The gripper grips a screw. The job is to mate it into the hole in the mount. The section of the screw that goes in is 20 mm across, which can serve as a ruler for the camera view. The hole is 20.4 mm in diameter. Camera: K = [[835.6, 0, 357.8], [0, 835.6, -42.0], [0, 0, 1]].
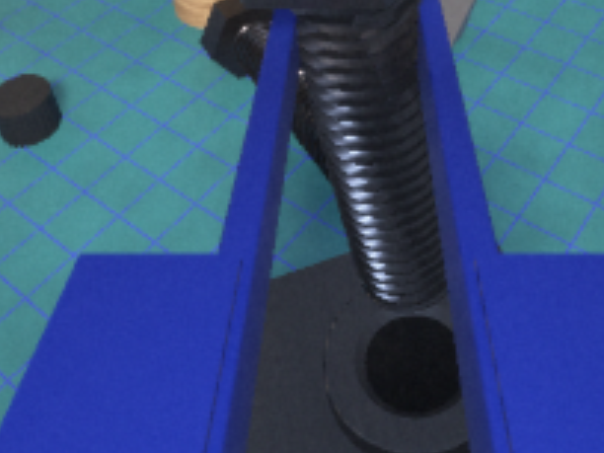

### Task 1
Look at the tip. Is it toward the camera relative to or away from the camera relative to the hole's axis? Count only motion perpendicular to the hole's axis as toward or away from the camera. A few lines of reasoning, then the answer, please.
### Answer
Tip at (407, 267), hole at (414, 356)
Gap along the axis ≈ 22.2 mm
Pushed straight in, it lands at (412, 331)
Its miss has a component of 24.6 px away from the camera
Scale that way ≈ 4.7 px/mm
Offset = 24.6 / 4.7 = 5.2 mm
Answer: away
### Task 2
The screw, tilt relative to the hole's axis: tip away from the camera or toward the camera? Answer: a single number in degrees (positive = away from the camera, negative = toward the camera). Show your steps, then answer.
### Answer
If it were straight, the screw would be seen about 34° from end-on
It's seen about 34° from end-on
Its back end leans 34 - 34 = 0°
Answer: 0
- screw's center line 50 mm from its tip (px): (368, 79)
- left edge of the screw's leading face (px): (360, 272)
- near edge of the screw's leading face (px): (410, 311)
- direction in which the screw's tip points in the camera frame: [0.16, 0.80, 0.58]
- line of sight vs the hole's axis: 29°
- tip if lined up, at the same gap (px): (410, 292)
